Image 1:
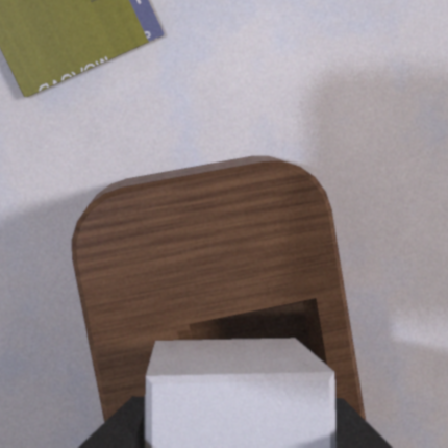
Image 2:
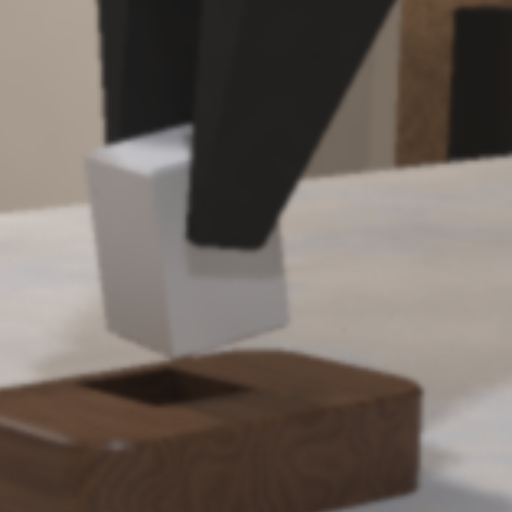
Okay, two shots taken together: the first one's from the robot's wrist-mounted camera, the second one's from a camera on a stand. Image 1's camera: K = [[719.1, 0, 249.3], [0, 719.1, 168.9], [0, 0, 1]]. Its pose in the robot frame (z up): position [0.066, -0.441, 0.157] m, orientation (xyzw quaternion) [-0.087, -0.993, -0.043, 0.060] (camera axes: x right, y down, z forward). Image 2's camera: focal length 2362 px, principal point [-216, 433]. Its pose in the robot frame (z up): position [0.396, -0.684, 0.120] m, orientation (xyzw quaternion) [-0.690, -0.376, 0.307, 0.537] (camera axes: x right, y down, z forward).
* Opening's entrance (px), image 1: [263, 373]
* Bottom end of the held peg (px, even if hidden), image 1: [225, 410]
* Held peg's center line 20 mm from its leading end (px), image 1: [233, 440]
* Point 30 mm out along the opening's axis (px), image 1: [291, 441]
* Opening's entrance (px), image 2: [163, 386]
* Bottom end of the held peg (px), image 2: [197, 330]
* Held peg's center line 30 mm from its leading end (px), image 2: [179, 176]
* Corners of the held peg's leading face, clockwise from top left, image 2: [113, 333], [217, 302], [283, 327], [176, 360]
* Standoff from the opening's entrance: 0.012 m
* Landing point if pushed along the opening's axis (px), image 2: [196, 394]
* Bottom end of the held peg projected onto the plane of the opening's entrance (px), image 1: [220, 384]
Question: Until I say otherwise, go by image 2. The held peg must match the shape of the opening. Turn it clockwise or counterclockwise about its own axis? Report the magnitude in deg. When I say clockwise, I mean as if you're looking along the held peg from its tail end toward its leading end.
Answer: Counterclockwise, 11°
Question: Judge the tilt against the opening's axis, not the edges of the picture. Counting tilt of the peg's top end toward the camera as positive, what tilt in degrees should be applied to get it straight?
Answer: -7°
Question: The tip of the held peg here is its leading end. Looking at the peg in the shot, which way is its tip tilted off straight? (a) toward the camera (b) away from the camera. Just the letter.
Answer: b
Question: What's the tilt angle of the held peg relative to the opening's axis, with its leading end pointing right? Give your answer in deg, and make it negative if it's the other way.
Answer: +8
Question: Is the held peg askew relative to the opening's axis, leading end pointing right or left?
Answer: Right
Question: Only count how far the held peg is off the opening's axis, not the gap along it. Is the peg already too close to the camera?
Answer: Yes
